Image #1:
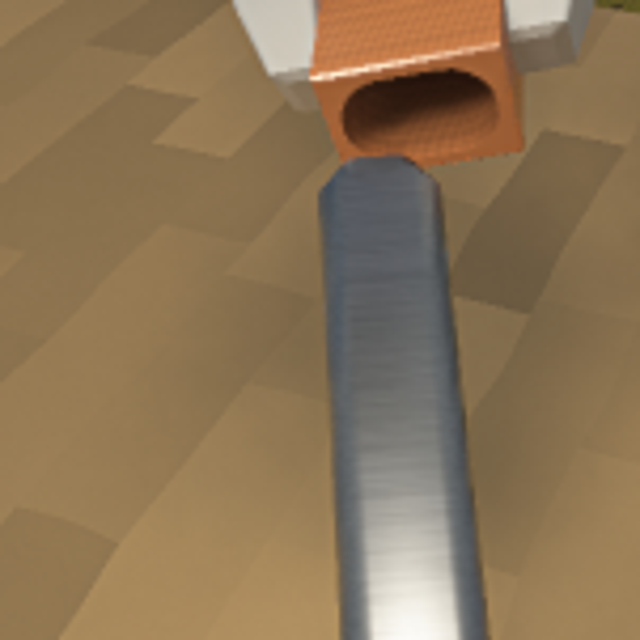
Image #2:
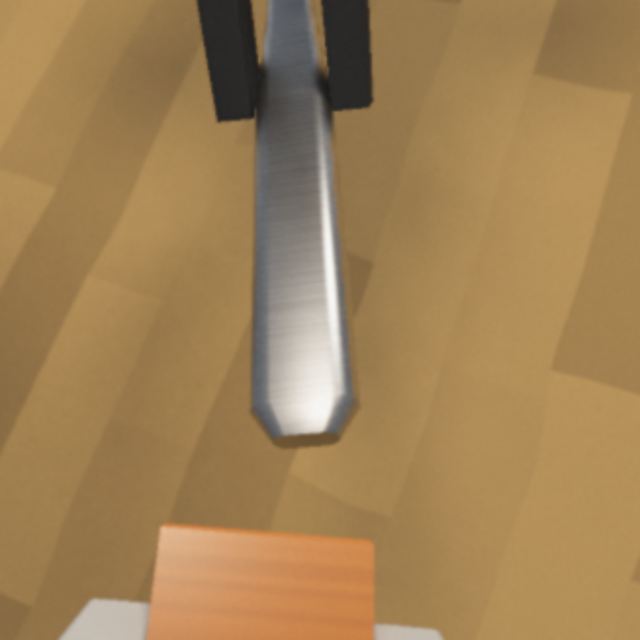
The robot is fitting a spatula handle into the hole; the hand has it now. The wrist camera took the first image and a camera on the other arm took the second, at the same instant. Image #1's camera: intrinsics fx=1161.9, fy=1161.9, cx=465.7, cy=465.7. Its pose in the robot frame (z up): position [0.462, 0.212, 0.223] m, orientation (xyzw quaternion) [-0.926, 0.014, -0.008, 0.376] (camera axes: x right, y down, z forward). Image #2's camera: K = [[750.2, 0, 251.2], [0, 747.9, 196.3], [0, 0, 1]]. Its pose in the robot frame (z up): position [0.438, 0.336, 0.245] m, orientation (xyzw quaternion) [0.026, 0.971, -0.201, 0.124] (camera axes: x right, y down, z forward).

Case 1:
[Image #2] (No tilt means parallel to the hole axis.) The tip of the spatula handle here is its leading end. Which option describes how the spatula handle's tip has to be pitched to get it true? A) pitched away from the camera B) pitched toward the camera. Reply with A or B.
A
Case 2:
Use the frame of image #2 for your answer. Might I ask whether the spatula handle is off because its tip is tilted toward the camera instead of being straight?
Yes
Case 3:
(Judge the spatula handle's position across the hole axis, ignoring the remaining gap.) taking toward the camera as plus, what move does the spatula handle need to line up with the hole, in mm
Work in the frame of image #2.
-2 mm
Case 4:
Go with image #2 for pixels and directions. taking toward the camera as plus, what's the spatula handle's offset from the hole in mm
+2 mm
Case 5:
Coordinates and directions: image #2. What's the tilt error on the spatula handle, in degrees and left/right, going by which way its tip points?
4° right
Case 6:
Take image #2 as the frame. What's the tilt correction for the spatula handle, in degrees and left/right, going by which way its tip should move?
4° left
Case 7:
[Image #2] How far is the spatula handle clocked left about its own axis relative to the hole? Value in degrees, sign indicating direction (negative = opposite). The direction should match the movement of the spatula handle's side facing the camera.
12
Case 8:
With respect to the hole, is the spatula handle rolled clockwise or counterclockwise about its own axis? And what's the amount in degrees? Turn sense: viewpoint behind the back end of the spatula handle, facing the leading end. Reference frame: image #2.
12 deg clockwise
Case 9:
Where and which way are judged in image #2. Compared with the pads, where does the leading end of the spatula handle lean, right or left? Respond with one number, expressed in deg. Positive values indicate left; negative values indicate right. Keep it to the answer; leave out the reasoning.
-6
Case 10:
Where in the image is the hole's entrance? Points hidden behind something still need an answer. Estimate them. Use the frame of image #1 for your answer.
[419, 117]
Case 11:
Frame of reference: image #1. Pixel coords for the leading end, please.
[377, 168]
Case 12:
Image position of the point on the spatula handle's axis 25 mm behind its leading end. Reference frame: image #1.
[392, 357]
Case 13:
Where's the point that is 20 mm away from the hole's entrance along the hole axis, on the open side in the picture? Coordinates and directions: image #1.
[413, 232]
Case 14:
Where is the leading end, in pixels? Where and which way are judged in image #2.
[306, 440]
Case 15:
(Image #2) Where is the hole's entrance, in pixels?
[267, 540]
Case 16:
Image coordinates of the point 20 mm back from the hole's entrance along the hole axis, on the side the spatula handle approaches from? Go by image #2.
[278, 372]
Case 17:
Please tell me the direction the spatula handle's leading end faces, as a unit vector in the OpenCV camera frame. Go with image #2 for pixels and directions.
[-0.01, 0.74, -0.67]
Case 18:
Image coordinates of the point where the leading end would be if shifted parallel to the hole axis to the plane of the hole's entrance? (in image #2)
[301, 540]
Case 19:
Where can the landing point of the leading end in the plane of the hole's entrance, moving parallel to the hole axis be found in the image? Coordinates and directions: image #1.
[383, 106]
